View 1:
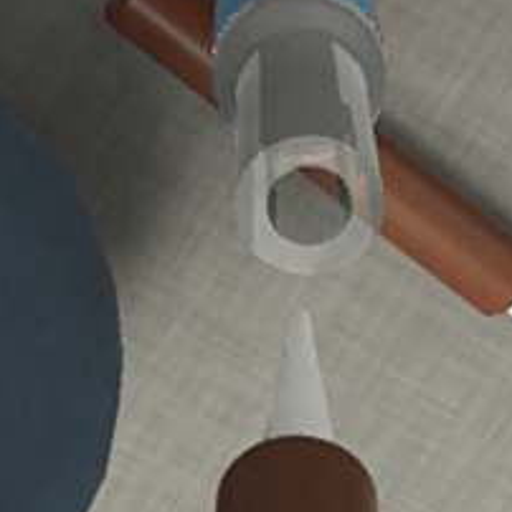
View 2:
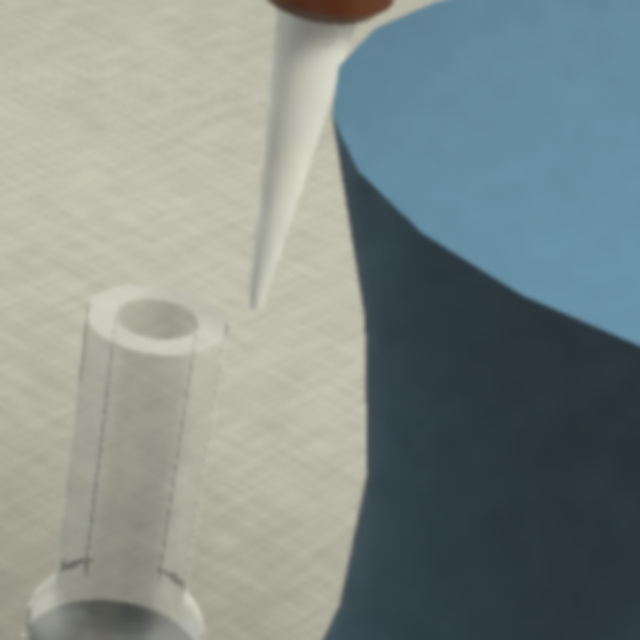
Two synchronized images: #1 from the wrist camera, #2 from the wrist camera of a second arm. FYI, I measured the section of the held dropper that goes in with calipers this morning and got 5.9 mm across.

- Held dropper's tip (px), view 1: (300, 315)
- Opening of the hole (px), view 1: (309, 205)
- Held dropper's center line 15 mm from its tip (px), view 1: (298, 420)
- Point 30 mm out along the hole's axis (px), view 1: (323, 395)
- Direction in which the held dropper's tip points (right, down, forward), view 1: [0.01, -0.31, 0.95]
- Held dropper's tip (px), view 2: (255, 305)
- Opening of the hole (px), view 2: (157, 319)
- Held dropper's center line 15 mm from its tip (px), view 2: (293, 124)
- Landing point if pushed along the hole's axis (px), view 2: (249, 342)
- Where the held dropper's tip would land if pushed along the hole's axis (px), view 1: (299, 297)
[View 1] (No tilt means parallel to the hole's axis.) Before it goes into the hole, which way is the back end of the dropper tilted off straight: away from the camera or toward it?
The back end is tilted 2° away from the camera.
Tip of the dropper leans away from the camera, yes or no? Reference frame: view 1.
No
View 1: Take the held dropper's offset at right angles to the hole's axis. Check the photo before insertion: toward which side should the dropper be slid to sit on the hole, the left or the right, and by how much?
The right, 1.2 mm
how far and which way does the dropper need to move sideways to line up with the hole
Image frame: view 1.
1.2 mm right
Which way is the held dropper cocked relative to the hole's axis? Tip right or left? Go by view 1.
Right
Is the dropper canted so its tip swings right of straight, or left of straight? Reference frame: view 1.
Right
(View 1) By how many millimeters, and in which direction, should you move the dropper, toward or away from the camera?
7.5 mm toward the camera
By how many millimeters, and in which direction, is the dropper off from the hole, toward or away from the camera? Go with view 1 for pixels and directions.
7.5 mm away from the camera
